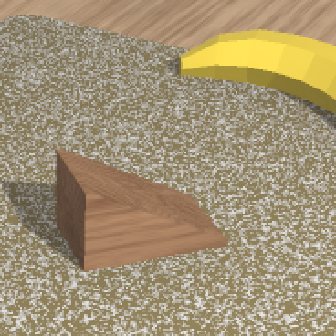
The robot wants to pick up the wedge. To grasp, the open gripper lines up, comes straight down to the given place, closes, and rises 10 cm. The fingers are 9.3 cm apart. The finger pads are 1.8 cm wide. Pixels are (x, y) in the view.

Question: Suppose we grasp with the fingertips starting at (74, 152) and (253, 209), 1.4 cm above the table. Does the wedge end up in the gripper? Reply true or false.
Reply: false
